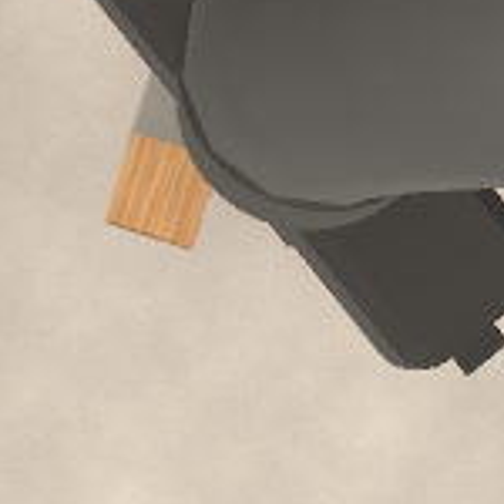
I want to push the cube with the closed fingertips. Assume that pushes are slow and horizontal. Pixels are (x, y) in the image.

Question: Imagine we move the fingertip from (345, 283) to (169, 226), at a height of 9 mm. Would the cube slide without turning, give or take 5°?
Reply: No
